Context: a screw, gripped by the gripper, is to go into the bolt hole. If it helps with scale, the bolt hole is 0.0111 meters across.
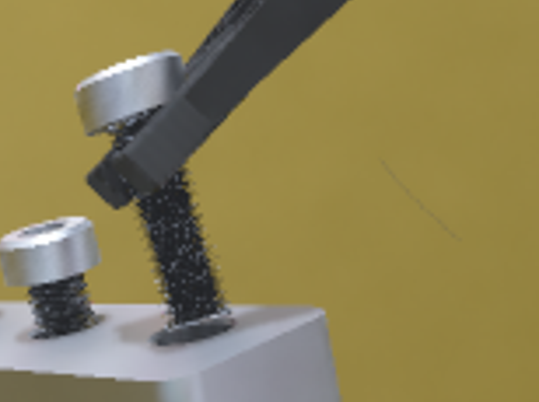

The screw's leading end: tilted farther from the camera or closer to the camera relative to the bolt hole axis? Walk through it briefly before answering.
If it were straight, the screw would be seen about 76° from end-on
It's seen about 87° from end-on
Its tail end leans 87 - 76 = 11° farther from the camera, so its leading end points closer to the camera
Answer: Closer
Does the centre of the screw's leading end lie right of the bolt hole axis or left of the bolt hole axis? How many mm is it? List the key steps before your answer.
Leading end at (200, 322), bolt hole at (191, 331)
Gap along the axis ≈ 1.0 mm
Pushed straight in, it lands at (201, 329)
Its miss has a component of 10.0 px right
Scale that way ≈ 7.28 px/mm
Offset = 10.0 / 7.28 = 1.4 mm
Answer: Right, 1.4 mm
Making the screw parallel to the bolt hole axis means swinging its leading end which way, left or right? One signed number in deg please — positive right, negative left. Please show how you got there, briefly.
Leading end at (200, 322)
30 mm back along its center line: (140, 121)
If it were straight, that would be at (157, 116)
The difference has a component of 17.7 px left
At about 7.47 px/mm, that's 17.7 / 7.47 = 2.4 mm
Its tail end leans asin(2.4 / 30) = 5° that way, so its leading end points right
Answer: -5
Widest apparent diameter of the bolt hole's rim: 80 px
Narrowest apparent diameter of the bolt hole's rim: 19 px
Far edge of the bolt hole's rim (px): (190, 322)
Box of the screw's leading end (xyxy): [166, 312, 233, 332]
